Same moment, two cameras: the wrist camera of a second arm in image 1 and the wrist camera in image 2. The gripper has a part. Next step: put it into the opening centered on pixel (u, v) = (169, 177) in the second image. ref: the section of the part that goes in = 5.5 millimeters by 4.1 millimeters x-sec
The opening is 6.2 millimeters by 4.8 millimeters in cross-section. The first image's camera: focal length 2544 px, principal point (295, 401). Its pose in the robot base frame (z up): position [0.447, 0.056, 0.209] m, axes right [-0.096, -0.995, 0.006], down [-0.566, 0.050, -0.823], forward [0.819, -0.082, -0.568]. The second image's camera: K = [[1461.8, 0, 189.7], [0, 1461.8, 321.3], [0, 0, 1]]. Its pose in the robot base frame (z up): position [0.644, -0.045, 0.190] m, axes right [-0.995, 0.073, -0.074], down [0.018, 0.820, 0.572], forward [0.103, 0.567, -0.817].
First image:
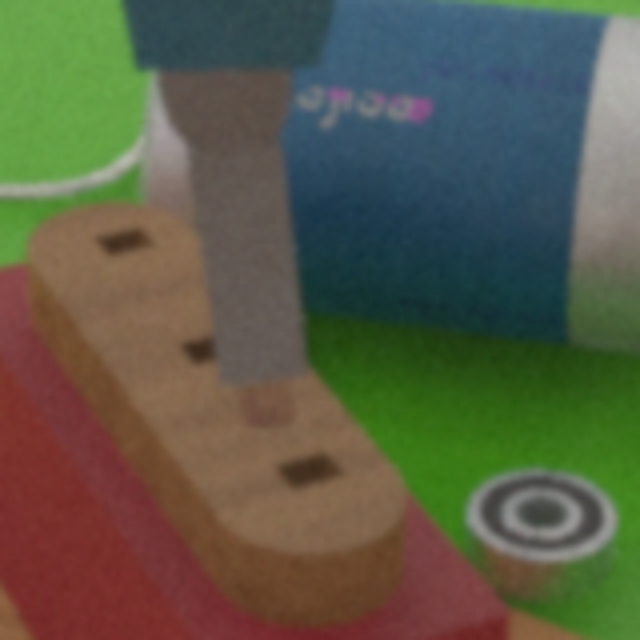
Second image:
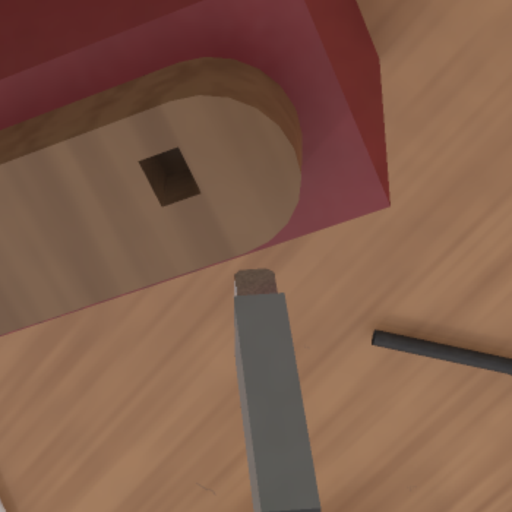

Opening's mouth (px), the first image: (309, 470)
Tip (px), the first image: (269, 418)
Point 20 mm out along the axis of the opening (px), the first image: (311, 310)
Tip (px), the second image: (252, 282)
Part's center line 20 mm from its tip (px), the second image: (272, 418)
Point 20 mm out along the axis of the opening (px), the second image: (152, 277)
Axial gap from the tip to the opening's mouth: 13.6 mm
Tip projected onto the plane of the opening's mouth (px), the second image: (257, 215)
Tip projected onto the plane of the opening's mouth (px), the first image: (269, 526)
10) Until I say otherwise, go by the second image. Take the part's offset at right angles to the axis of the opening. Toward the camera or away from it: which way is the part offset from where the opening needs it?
Away
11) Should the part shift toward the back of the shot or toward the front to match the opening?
Toward the front
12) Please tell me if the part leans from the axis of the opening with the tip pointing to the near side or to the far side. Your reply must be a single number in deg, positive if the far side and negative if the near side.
-5
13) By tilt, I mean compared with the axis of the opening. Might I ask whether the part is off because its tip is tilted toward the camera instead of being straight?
Yes
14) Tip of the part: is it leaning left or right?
Left.
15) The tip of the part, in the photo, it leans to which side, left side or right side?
left
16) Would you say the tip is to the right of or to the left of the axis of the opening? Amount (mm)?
10.1 mm right
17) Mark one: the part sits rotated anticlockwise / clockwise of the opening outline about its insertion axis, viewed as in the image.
clockwise
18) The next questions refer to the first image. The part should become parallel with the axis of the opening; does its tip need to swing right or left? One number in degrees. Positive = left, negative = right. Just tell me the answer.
5
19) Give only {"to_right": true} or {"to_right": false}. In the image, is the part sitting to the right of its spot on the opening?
{"to_right": false}
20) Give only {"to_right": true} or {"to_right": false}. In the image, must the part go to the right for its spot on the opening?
{"to_right": true}
